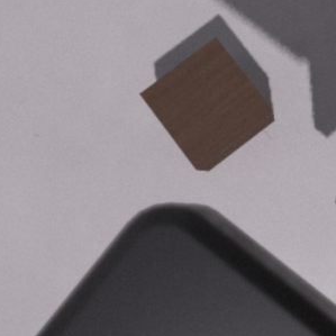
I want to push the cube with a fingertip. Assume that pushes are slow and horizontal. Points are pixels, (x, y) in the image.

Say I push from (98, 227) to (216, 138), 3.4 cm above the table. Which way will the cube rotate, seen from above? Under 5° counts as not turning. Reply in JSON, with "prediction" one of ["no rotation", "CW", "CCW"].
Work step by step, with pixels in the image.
In the image, it goes mostly right.
The center of mass is at (212, 108). Projected to the push's height, it's at (207, 104).
The push's line passes below the center of mass.
Pushing right, below the center of mass, turns it counterclockwise.
Answer: {"prediction": "CCW"}
